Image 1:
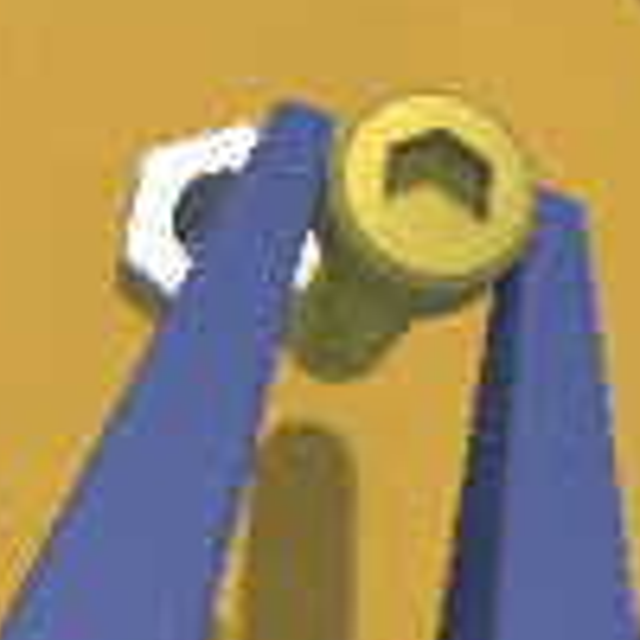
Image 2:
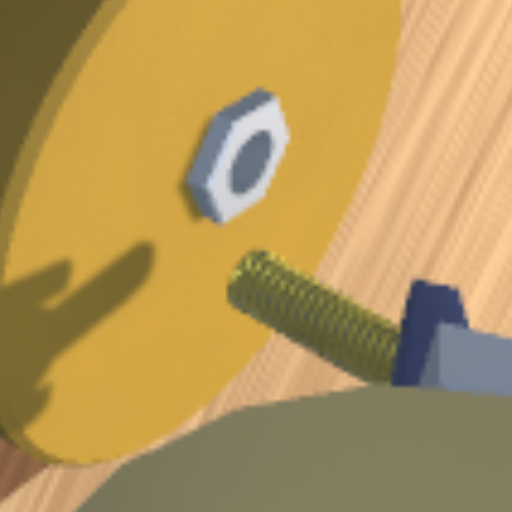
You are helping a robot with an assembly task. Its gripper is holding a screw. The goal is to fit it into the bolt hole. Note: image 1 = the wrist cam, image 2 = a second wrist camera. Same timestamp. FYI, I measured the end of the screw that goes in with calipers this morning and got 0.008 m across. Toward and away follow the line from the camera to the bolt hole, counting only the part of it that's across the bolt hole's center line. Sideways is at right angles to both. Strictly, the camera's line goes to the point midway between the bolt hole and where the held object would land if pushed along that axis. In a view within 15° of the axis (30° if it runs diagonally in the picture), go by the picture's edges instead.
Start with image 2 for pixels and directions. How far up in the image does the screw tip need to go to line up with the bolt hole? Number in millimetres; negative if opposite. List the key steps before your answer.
Leading end at (245, 276), bolt hole at (250, 163)
Gap along the axis ≈ 7.3 mm
Pushed straight in, it lands at (196, 248)
Its miss has a component of 101.5 px down in the image
Scale that way ≈ 8.39 px/mm
Offset = 101.5 / 8.39 = 12.1 mm
Final answer: 12.1
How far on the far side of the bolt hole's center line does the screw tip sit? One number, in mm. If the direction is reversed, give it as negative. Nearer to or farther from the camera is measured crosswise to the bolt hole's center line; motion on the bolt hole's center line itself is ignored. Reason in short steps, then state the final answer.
Image 2: leading end at (245, 276), bolt hole at (250, 163)
Image 1: leading end at (334, 330), bolt hole at (229, 221)
Let g be the gap along the axis, d the offset away from image 2's camera, and s the offset downward in image 2
s ≈ 12.1 mm
In image 2 it looks 5.5 mm out along the axis: 0.9 g + 0.44 d - 0.02 s = 5.5
In image 1 it looks -4.3 mm out along the axis: 0.36 g + 0.82 d - 0.44 s = -4.3
Solving: g = 7.3 mm, d = -2.0 mm
Final answer: -2.0
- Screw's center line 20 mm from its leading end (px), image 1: (398, 239)
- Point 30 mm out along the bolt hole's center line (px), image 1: (298, 56)
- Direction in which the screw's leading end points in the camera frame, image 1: [-0.28, 0.37, 0.88]
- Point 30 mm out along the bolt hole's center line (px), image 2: (462, 274)
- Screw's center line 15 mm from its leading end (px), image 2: (350, 336)
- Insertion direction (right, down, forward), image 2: [-0.84, -0.46, 0.29]
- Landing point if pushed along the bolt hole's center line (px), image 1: (316, 359)
